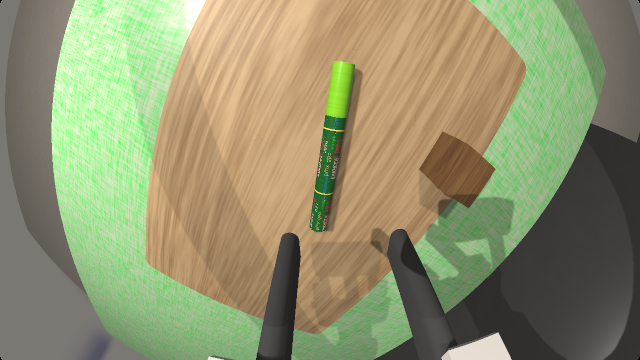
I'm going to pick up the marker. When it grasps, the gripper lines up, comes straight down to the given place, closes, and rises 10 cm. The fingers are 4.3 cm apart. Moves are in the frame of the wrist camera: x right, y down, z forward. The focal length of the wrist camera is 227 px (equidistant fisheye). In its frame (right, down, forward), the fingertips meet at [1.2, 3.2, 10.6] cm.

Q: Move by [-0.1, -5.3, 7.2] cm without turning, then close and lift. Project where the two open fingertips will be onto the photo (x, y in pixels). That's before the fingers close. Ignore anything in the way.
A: [307, 152] and [361, 151]

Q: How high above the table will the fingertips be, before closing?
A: 0.6 cm

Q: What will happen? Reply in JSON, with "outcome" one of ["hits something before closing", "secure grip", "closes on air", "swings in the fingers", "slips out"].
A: {"outcome": "secure grip"}

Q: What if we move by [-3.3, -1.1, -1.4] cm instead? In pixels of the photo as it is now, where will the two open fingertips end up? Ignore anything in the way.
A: [223, 229] and [321, 230]

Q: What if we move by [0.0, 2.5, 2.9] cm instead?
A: [304, 271] and [372, 269]

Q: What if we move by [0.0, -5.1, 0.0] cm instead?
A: [299, 139] and [389, 138]

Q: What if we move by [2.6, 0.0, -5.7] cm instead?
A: [384, 308] and [509, 279]

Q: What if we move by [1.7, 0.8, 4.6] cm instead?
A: [330, 238] and [391, 235]

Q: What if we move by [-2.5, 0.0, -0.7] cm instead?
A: [245, 248] and [339, 249]

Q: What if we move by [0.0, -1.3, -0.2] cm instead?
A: [299, 221] and [390, 218]

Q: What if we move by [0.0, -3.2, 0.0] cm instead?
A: [299, 180] and [389, 178]
